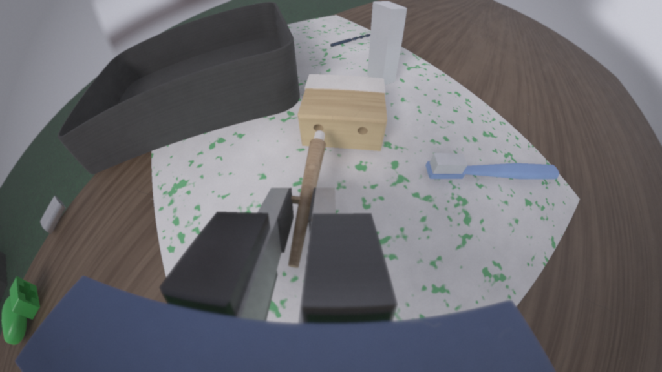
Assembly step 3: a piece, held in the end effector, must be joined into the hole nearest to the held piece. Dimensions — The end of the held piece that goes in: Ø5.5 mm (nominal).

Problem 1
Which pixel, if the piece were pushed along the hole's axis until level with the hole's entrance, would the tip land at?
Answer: (322, 122)

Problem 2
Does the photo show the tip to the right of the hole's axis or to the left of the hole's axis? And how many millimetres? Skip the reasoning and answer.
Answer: Right, 2 mm

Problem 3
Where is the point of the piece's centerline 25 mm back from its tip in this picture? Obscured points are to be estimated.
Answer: (312, 169)

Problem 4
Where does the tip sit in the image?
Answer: (320, 134)

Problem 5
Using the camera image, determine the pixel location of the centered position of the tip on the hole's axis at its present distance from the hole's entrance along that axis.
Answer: (316, 139)

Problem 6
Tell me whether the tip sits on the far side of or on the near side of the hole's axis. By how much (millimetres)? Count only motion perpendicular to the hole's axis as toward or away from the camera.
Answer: Near side, 5 mm

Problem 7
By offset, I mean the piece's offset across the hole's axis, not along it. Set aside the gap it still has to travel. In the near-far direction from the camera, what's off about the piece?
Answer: It's too near the camera.

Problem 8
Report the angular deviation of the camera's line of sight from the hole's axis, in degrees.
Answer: 43.3°

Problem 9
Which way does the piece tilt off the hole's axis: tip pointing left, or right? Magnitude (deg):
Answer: Right, 1.3°

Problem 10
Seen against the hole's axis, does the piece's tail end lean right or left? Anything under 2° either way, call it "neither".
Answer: neither

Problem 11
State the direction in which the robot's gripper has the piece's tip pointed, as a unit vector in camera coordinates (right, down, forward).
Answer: [0.13, -0.84, 0.53]

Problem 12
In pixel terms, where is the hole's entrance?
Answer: (318, 128)

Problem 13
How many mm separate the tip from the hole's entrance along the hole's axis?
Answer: 10 mm

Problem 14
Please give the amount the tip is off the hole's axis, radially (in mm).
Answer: 5 mm
